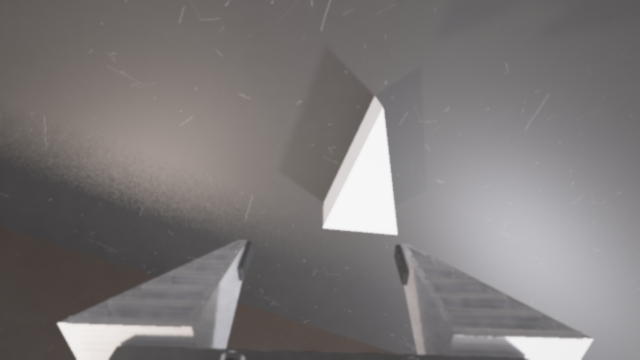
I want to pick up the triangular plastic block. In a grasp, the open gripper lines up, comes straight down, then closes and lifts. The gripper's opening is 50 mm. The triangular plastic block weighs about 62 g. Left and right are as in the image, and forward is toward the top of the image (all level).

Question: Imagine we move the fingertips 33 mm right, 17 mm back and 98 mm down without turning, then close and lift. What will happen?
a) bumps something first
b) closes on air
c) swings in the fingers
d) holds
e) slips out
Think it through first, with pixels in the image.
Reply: Open fingertips: (337, 172) and (413, 174)
Their height above the table: 19 mm
Way in: clear.
The fingers overlap it by 14 mm from their tips.
Width at the pads: 28 mm
Once gripped, the pads press on it about 15° from head-on.
Weight: about 62 g
Center of mass: (364, 183), 9 mm horizontally from the middle of where it's gripped
The pads can hold that.
Answer: d

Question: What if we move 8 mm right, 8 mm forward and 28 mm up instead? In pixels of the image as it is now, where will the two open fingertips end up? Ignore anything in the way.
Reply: (254, 292) and (448, 297)

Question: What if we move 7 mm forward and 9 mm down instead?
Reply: (256, 214) and (391, 217)
